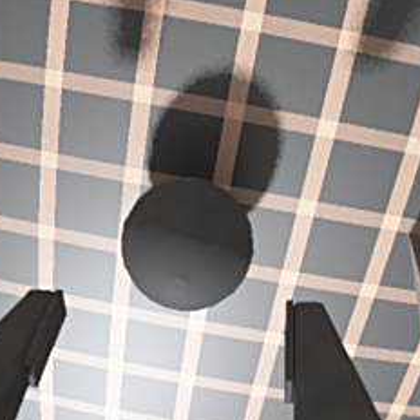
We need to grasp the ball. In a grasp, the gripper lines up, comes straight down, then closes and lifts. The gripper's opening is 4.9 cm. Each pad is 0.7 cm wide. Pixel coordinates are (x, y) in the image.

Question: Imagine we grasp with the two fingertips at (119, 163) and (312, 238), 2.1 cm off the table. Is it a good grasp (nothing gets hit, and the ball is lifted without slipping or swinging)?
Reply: No
